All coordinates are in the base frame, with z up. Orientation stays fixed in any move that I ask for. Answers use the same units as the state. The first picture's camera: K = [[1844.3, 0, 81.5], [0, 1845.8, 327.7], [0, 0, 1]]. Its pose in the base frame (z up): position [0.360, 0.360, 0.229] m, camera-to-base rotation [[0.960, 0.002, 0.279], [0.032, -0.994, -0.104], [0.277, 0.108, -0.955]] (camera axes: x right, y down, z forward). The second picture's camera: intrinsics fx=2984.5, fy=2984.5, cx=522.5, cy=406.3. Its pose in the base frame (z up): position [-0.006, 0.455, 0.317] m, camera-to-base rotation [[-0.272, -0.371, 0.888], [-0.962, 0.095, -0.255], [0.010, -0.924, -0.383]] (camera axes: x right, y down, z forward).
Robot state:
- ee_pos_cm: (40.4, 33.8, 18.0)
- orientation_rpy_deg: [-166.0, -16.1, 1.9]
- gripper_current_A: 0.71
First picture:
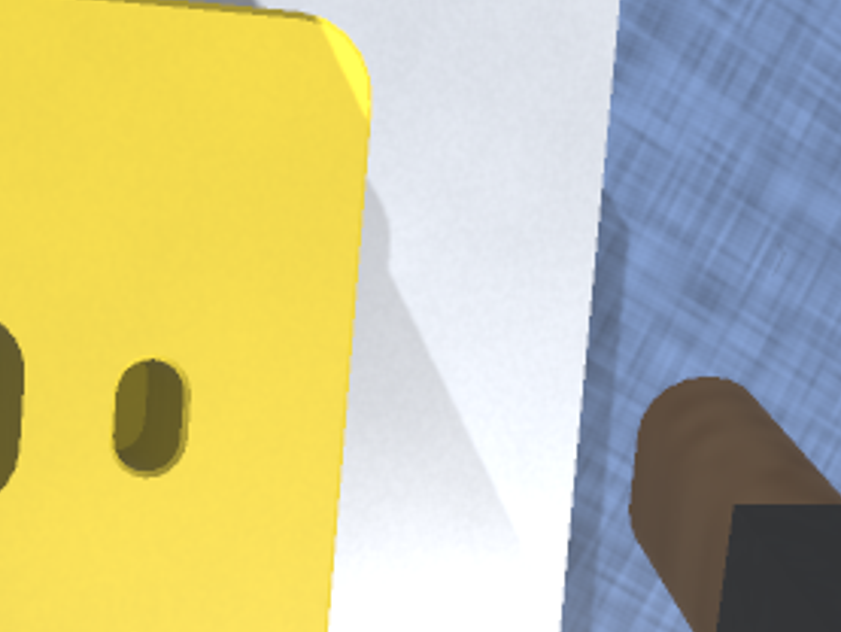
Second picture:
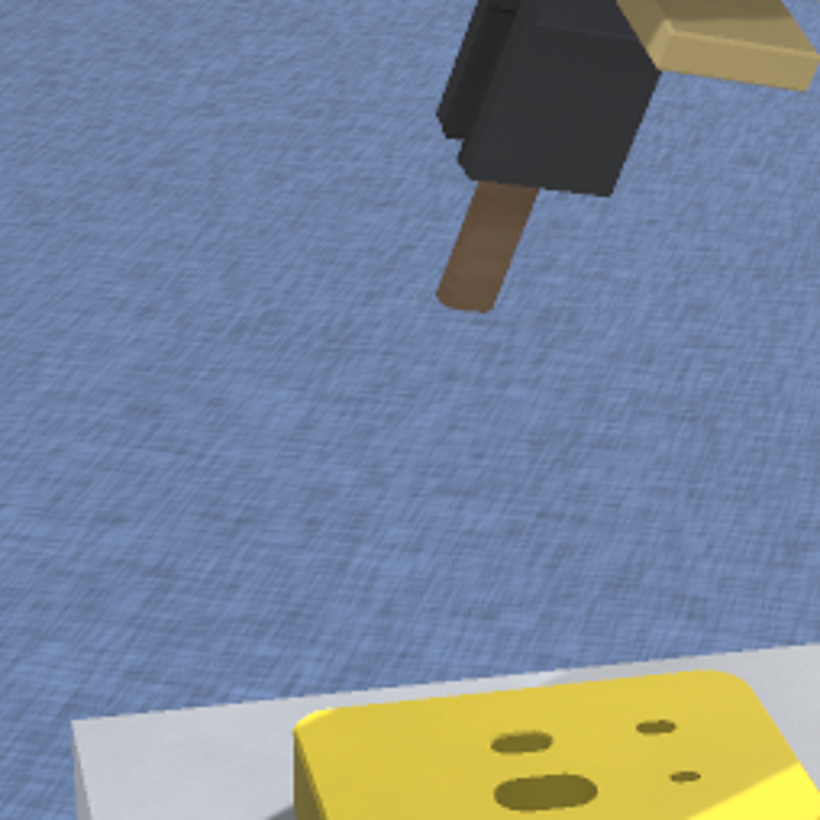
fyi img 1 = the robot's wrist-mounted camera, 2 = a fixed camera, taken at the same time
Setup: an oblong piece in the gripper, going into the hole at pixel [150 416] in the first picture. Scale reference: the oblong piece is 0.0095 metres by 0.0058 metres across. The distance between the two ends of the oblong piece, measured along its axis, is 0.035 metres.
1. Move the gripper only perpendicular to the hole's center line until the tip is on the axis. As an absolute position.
(40.4, 32.8, 18.0)

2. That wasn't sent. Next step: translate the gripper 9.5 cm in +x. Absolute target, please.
(49.9, 33.8, 18.0)
